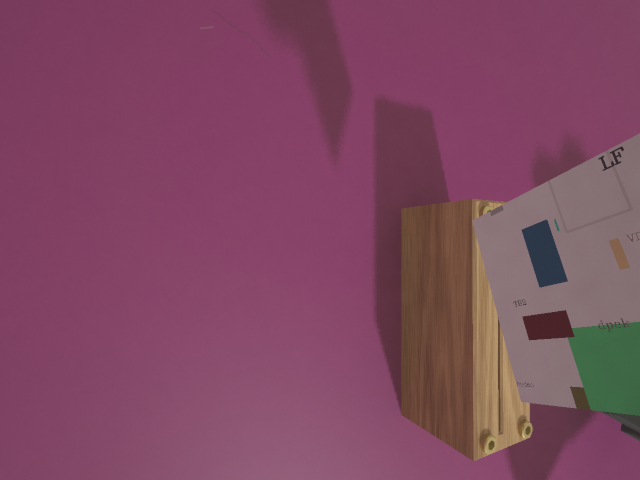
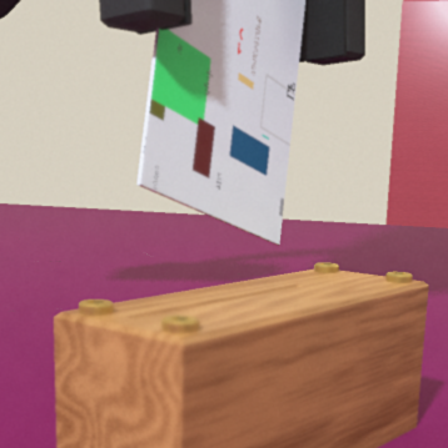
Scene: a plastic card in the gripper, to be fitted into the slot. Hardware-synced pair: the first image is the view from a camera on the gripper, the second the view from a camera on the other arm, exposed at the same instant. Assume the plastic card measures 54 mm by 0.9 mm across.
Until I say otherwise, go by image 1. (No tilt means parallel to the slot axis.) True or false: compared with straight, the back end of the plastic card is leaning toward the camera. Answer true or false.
true

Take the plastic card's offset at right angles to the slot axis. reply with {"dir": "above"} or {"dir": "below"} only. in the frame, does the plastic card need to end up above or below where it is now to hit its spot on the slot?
{"dir": "below"}

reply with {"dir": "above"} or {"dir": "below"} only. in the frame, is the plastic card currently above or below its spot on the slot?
{"dir": "above"}

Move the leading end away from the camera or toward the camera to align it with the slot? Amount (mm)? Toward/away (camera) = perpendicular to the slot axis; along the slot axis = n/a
27.4 mm away
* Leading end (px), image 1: x=495, y=304
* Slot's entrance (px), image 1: x=500, y=357
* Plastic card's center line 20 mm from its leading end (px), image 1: x=556, y=292
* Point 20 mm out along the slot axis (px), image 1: x=559, y=375
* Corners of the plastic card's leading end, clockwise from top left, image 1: x=472, y=224, x=474, y=224, x=521, y=395, x=519, y=396
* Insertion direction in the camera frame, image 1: [-0.46, 0.01, 0.89]
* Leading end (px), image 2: x=215, y=218
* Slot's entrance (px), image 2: x=226, y=299
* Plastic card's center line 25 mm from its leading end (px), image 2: x=227, y=118
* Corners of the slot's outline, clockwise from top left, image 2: x=133, y=316, x=294, y=285, x=299, y=286, x=138, y=317
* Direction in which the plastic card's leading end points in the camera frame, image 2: [-0.11, 0.99, -0.08]
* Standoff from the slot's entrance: 13.9 mm
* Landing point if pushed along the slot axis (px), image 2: x=214, y=276
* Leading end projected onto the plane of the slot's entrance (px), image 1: x=457, y=298

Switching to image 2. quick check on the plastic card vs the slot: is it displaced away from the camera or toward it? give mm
away from the camera, 31.9 mm

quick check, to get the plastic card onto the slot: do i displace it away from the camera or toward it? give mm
toward the camera, 31.9 mm
